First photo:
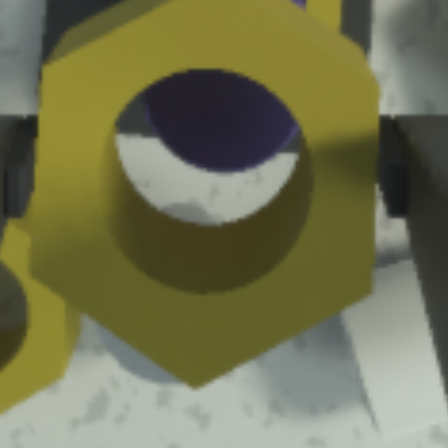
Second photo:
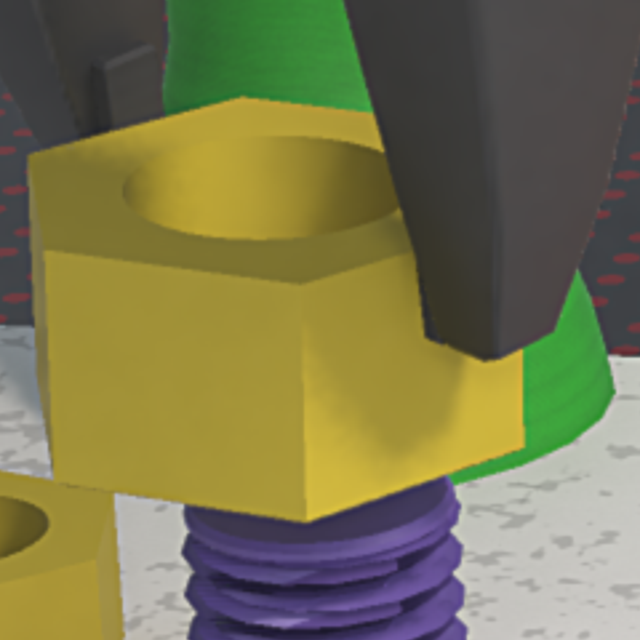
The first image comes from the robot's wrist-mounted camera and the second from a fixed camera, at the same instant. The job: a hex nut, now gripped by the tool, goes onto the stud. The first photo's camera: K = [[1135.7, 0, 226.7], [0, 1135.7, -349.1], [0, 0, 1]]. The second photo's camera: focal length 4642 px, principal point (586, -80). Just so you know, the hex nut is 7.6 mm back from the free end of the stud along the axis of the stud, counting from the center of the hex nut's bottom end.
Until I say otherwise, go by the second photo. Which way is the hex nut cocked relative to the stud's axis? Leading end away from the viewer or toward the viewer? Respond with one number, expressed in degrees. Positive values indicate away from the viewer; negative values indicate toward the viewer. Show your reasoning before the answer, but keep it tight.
Leading end at (275, 414)
20 mm back along its center line: (269, 190)
If it were straight, that would be at (260, 187)
The difference has a component of 3.2 px toward the viewer
At about 3.79 px/mm, that's 3.2 / 3.79 = 0.8 mm
Its back end leans asin(0.8 / 20) = 2° that way, so its leading end points away from the viewer
Answer: 2
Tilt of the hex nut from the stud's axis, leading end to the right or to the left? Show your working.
Leading end at (275, 414)
20 mm back along its center line: (269, 190)
If it were straight, that would be at (260, 187)
The difference has a component of 9.4 px to the right
At about 12.15 px/mm, that's 9.4 / 12.15 = 0.8 mm
Its back end leans asin(0.8 / 20) = 2° that way, so its leading end points to the left
Answer: left
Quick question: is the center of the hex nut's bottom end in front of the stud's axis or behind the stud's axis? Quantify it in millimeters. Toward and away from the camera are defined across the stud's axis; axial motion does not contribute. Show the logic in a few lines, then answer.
The second photo: leading end at (275, 414), stud at (319, 493)
The first photo: leading end at (208, 126), stud at (223, 87)
Let g be the gap along the axis, d the offset away from the second photo's camera, and s the offset to the right in the second photo
s ≈ -3.2 mm
In the second photo it looks 6.8 mm out along the axis: 0.93 g + 0.37 d = 6.8
In the first photo it looks -0.8 mm across the axis (right is positive): -0.91 d + 0.42 s = -0.8
Solving: g = 7.5 mm, d = -0.6 mm
Answer: in front, 0.6 mm
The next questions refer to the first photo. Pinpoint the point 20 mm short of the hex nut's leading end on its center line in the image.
(205, 178)
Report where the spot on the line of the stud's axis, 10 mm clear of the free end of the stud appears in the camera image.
(218, 108)
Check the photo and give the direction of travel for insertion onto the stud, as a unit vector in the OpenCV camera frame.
[0.06, 0.11, 0.99]
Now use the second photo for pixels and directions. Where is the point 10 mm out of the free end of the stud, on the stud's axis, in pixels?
(311, 382)
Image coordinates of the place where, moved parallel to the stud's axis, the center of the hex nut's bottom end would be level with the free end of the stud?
(281, 499)
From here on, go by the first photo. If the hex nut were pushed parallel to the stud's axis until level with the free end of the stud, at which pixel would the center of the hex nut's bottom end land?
(212, 109)
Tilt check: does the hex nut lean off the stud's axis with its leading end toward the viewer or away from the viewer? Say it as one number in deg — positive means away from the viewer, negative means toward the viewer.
1
